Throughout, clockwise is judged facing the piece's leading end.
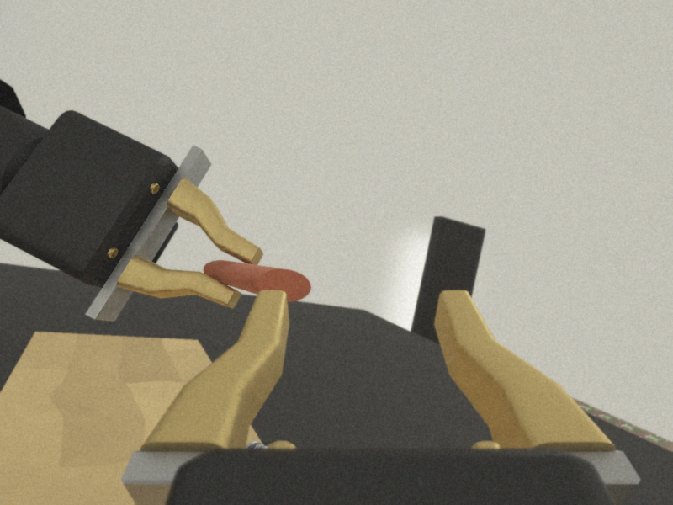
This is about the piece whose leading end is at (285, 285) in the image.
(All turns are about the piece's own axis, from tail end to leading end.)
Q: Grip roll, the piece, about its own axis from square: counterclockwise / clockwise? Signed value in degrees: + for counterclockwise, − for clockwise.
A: 19.7
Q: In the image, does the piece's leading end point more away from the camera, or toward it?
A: Toward
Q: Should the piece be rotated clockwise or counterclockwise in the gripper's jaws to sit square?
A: Clockwise
